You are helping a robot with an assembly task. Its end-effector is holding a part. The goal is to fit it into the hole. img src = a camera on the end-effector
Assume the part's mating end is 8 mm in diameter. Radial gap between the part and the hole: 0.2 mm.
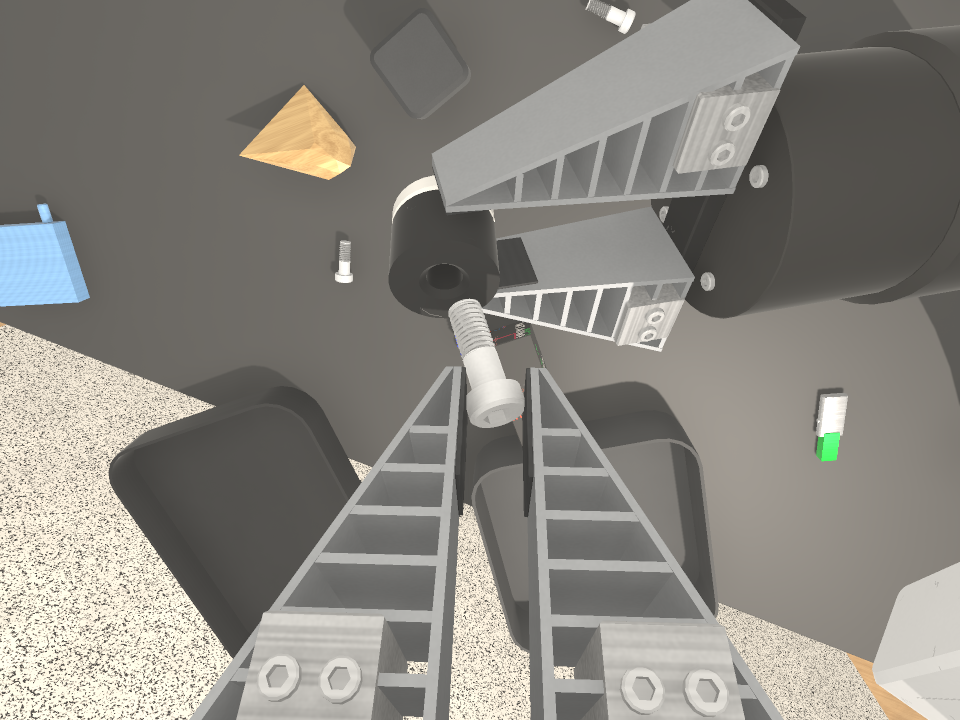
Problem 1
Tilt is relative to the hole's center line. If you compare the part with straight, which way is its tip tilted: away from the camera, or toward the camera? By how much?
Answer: Toward the camera, 6 degrees
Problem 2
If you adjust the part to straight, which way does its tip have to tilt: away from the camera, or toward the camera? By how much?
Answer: Away from the camera, 6 degrees
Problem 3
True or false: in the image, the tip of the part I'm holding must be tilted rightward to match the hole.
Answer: True
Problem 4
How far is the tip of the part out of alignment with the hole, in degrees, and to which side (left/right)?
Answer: 13 degrees, left
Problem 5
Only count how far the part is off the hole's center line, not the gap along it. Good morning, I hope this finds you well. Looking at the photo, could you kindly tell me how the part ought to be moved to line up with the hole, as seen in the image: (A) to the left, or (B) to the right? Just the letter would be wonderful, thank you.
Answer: A
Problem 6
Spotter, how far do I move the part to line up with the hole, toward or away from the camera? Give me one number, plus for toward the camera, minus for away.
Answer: +4.5 mm
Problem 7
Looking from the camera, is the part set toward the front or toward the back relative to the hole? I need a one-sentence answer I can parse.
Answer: It is set toward the back.
